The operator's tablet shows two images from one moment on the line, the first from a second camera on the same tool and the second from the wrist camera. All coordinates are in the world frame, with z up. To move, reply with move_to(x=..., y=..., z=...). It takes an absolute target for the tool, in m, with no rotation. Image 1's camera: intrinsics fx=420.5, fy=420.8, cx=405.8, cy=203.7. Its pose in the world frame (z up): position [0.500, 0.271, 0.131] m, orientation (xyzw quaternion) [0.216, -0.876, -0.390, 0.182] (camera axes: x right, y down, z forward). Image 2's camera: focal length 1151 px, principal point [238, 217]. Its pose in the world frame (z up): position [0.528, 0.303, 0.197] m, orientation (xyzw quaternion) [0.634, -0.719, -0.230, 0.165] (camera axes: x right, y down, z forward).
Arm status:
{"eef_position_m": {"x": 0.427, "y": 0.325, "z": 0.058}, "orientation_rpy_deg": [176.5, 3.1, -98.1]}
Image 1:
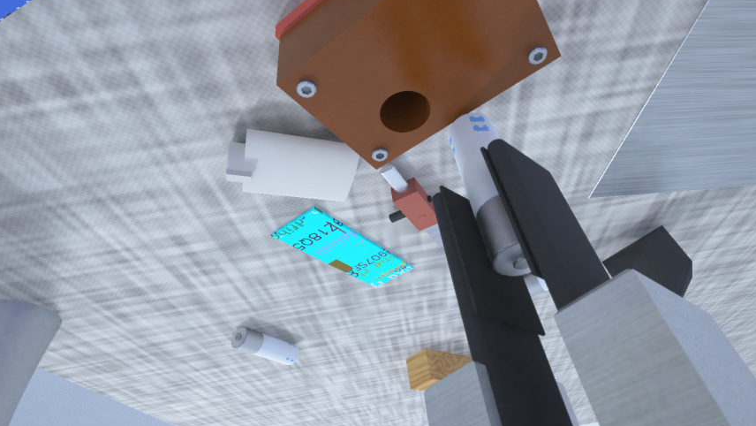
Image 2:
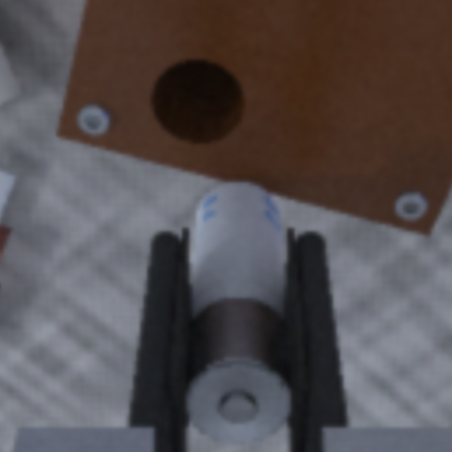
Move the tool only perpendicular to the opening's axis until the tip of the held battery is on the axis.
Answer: move_to(x=0.449, y=0.329, z=0.058)
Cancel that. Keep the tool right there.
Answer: move_to(x=0.427, y=0.325, z=0.058)
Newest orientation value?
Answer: [176.5, 3.1, -98.1]
